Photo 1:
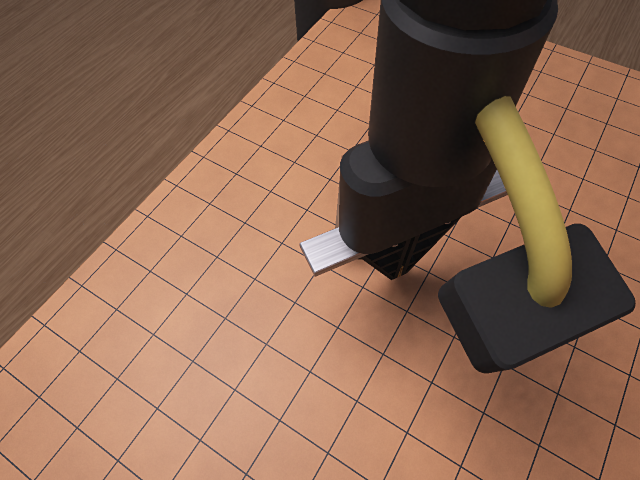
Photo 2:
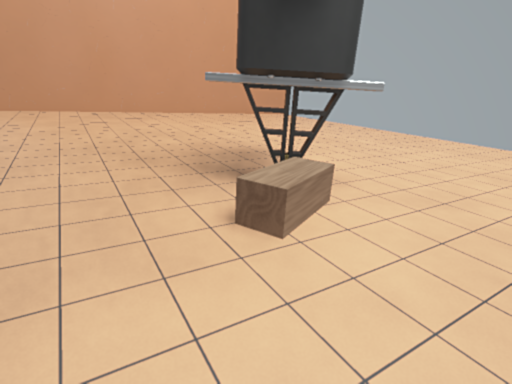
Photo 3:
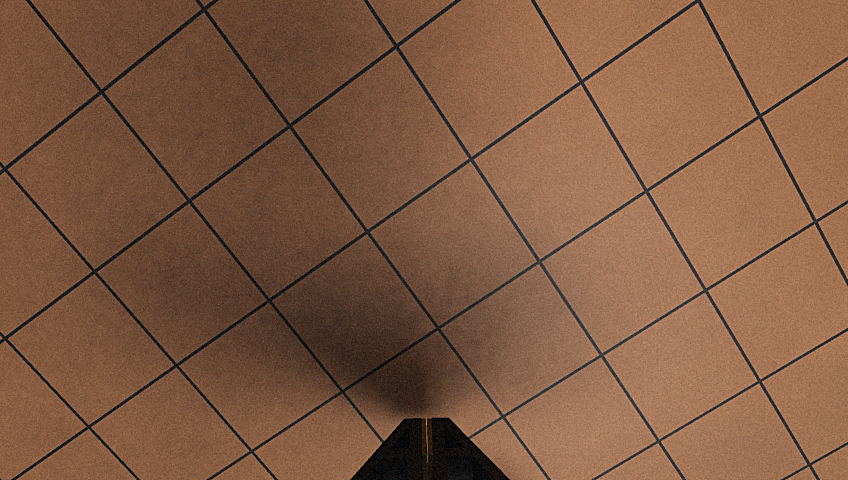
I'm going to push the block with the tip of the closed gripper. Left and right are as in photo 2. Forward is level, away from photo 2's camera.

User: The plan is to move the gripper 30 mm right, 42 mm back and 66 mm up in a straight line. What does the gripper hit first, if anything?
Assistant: Nothing
